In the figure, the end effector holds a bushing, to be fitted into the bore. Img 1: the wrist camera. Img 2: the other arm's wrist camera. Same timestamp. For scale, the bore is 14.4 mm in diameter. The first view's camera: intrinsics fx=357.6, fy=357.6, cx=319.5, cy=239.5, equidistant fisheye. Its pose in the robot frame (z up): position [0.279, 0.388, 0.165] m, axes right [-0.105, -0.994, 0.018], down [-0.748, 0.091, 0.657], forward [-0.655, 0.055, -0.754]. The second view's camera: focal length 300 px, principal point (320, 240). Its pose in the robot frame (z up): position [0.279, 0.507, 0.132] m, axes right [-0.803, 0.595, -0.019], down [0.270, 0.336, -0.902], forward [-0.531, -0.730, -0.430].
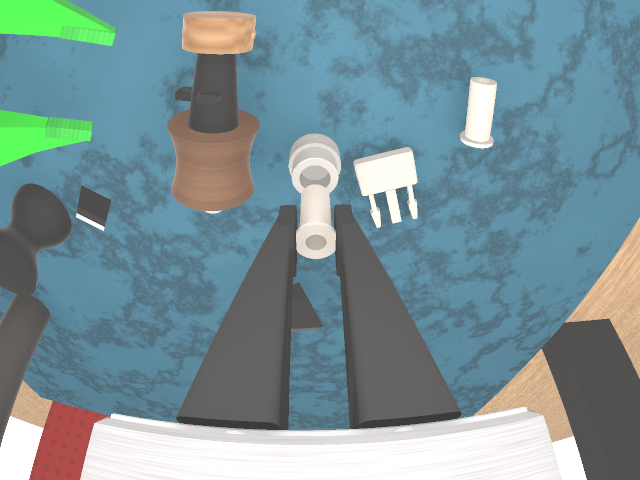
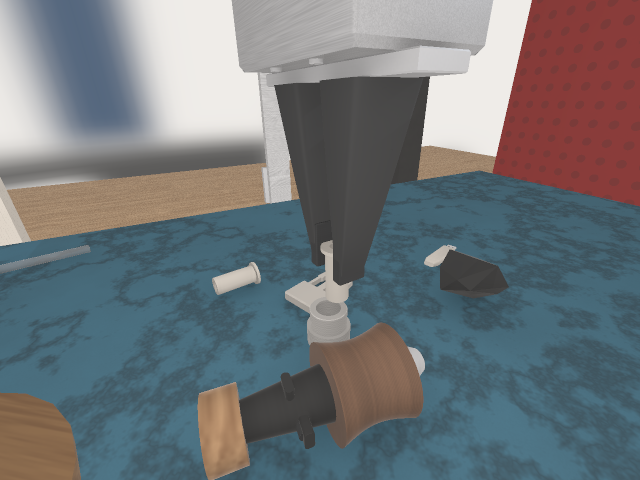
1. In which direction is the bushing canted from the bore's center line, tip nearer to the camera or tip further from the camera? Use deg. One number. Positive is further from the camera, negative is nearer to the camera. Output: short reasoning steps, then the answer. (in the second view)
If it were straight, the bushing would be seen about 54° from end-on
It's seen about 54° from end-on
Its rear end leans 54 - 54 = 0°
Final answer: 0
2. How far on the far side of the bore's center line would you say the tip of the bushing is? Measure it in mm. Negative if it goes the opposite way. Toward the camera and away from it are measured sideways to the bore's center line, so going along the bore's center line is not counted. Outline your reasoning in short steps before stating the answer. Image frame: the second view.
The second view: tip at (336, 295), bore at (328, 307)
The first view: tip at (315, 196), bore at (315, 178)
Let g be the gap along the axis, d the offset away from the second view's camera, and s the offset to the right in the second view
s ≈ 4.9 mm
In the second view it looks 6.6 mm out along the axis: 0.79 g + 0.62 d - 0.01 s = 6.6
In the first view it looks 0.0 mm across the axis (right is positive): 0.84 d - 0.54 s = 0.0
Solving: g = 5.9 mm, d = 3.2 mm
Final answer: +3.2
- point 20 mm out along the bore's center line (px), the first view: (315, 203)
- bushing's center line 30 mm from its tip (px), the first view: (315, 239)
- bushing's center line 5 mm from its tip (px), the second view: (336, 288)
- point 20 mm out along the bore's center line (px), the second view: (328, 278)
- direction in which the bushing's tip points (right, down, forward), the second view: [0.02, 0.90, 0.43]
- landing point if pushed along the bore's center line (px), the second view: (336, 304)
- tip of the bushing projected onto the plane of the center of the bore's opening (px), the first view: (315, 189)
